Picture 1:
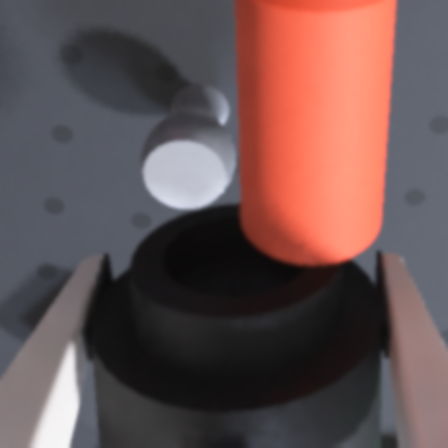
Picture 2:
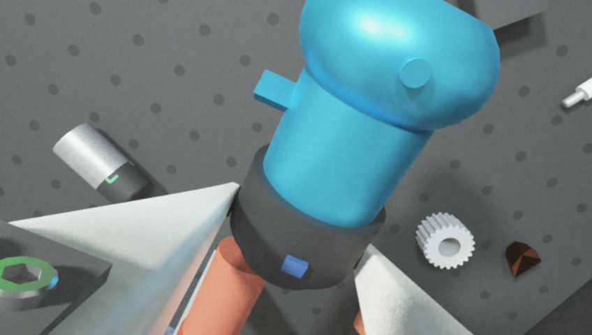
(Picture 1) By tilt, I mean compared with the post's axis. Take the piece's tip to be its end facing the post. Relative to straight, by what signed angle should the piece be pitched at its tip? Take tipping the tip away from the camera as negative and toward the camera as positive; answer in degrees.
+12°
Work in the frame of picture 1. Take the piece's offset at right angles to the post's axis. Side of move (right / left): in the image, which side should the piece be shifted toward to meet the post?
Right
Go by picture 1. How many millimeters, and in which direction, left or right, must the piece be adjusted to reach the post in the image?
11.3 mm, right
